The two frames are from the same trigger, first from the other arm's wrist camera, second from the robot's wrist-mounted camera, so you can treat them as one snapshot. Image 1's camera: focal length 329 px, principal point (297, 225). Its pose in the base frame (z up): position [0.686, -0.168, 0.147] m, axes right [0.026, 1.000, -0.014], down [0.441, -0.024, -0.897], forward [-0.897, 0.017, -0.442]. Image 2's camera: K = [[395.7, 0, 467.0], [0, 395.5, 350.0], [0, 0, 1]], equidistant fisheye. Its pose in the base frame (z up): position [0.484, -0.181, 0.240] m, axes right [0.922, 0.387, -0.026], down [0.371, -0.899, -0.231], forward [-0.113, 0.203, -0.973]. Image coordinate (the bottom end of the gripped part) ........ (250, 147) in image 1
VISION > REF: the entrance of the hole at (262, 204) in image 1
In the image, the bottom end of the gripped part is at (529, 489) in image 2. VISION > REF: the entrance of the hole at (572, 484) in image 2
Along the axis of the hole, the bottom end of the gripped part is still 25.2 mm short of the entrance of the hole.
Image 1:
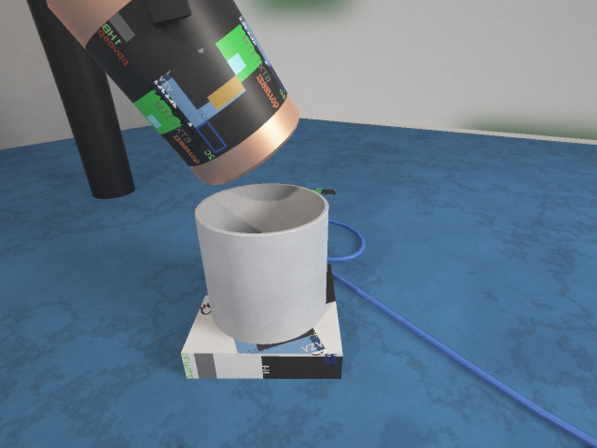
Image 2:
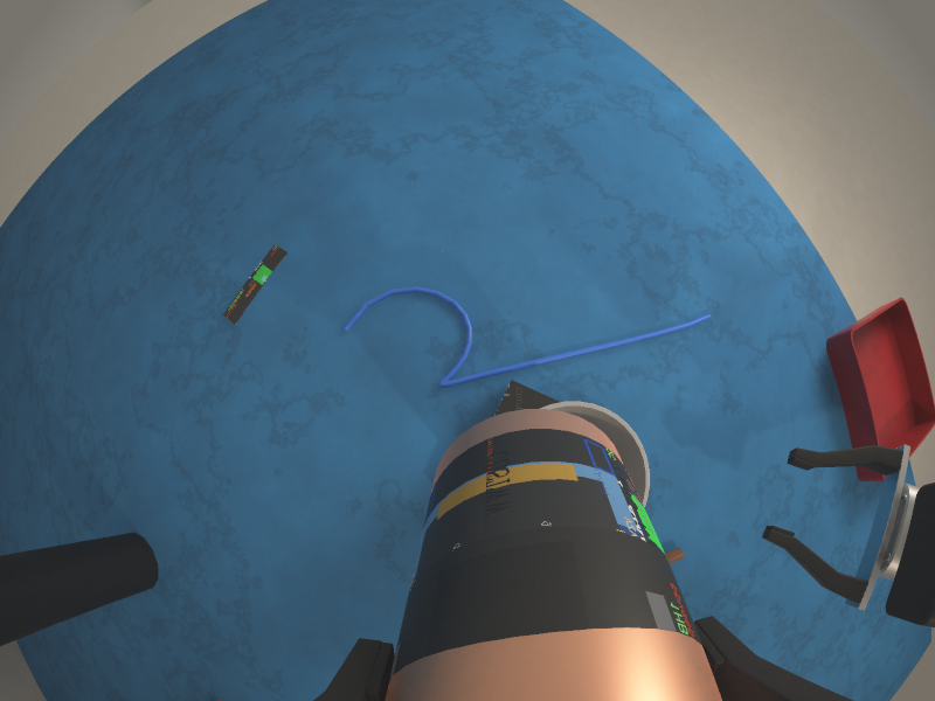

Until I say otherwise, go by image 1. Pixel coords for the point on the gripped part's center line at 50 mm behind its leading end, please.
(187, 60)
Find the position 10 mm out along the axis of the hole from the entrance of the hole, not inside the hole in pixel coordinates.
(261, 186)
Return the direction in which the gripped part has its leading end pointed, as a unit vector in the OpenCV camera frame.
[0.51, 0.68, 0.53]
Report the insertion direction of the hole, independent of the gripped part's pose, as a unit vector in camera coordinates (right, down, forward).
[0.01, 0.90, 0.44]
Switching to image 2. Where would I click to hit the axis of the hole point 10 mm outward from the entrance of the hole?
(579, 487)
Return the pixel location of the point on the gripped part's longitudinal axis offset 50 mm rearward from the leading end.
(542, 613)
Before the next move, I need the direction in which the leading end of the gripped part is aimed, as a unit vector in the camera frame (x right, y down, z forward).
[0.06, -0.31, 0.95]
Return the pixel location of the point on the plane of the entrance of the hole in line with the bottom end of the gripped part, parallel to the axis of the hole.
(521, 482)
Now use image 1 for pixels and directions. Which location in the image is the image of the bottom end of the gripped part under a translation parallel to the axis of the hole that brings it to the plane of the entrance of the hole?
(254, 191)
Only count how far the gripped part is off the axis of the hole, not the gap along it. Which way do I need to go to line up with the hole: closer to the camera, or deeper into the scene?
Closer to the camera.
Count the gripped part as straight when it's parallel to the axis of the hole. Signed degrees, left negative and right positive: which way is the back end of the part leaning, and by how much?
-31°
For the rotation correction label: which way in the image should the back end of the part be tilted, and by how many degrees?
Right, 31°
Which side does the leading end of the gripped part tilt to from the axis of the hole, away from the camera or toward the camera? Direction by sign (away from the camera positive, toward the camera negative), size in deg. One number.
8
